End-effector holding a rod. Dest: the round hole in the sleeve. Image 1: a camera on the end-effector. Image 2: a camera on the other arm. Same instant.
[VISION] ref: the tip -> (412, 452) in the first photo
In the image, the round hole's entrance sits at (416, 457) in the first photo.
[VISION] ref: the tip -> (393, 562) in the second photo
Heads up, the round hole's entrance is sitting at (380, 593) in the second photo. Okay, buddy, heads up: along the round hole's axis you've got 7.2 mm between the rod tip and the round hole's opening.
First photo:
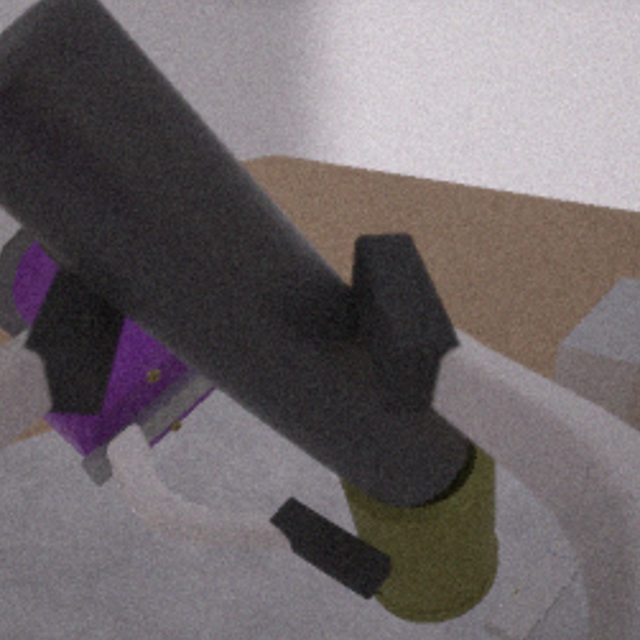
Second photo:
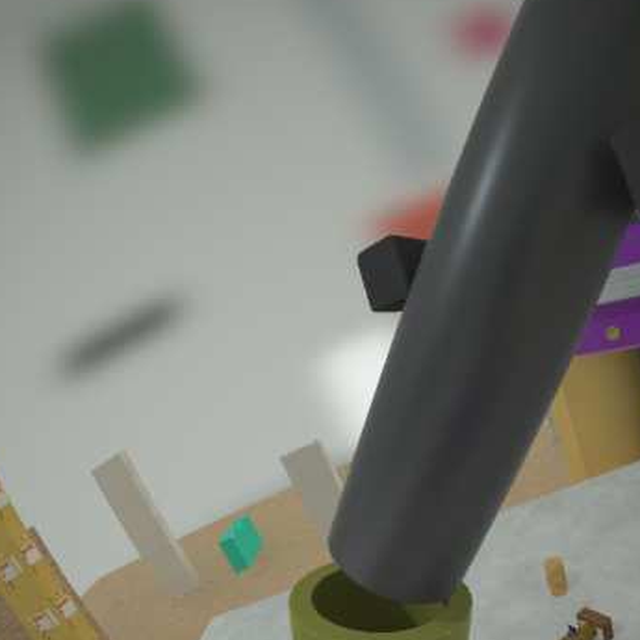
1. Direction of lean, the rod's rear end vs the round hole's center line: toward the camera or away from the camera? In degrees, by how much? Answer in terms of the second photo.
Toward, 10°
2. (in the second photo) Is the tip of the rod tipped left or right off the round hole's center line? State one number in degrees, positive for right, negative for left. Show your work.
Tip at (393, 562)
50 mm back along its center line: (482, 346)
If it were straight, that would be at (393, 327)
The difference has a component of 85.0 px right
At about 5.37 px/mm, that's 85.0 / 5.37 = 15.8 mm
Its rear end leans asin(15.8 / 50) = 18° that way, so its tip points left
Answer: -18
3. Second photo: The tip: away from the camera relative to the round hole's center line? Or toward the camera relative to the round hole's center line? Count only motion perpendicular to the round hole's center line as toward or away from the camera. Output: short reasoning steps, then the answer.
The second photo: tip at (393, 562), round hole at (380, 593)
The first photo: tip at (412, 452), round hole at (416, 457)
Let g be the gap along the axis, d the offset away from the second photo's camera, and s the offset to the right in the second photo
s ≈ 2.8 mm
In the second photo it looks 6.9 mm out along the axis: 0.87 g + 0.49 d - 0.01 s = 6.9
In the first photo it looks 1.6 mm out along the axis: 0.57 g - 0.54 d - 0.62 s = 1.6
Solving: g = 7.2 mm, d = 1.4 mm
Answer: Away
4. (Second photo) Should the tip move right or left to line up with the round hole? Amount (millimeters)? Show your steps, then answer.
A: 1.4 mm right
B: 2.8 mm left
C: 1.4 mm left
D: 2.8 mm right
Tip at (393, 562), round hole at (380, 593)
Gap along the axis ≈ 7.2 mm
Pushed straight in, it lands at (392, 590)
Its miss has a component of 12.3 px right
Scale that way ≈ 4.39 px/mm
Offset = 12.3 / 4.39 = 2.8 mm
Answer: B
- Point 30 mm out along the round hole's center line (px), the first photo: (404, 386)
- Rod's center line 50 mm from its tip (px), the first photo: (310, 361)
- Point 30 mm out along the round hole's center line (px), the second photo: (379, 463)
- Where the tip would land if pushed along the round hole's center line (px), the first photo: (415, 467)
